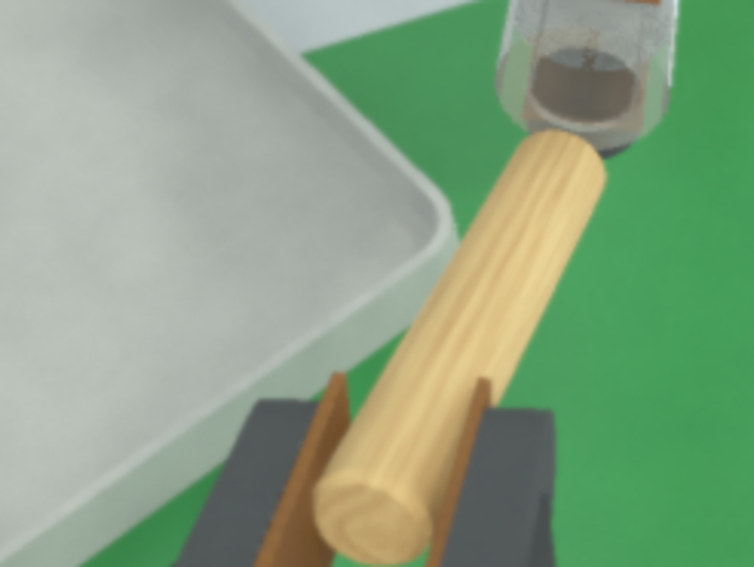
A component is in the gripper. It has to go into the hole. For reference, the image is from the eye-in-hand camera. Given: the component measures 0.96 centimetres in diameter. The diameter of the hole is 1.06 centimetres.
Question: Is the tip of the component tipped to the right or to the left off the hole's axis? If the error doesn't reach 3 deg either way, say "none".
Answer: Right
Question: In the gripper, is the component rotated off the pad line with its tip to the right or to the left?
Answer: Right
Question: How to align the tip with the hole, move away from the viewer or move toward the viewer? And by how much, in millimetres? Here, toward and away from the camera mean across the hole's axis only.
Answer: Toward, 10.1 mm
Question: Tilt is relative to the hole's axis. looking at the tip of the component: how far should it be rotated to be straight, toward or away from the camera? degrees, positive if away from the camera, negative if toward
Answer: -14.1°
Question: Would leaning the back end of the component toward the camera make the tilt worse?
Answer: Yes
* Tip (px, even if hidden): (561, 167)
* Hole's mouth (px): (582, 90)
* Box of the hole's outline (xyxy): [529, 51, 636, 127]
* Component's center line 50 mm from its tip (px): (378, 503)
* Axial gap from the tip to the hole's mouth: 1.3 mm
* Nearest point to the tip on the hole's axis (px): (581, 99)
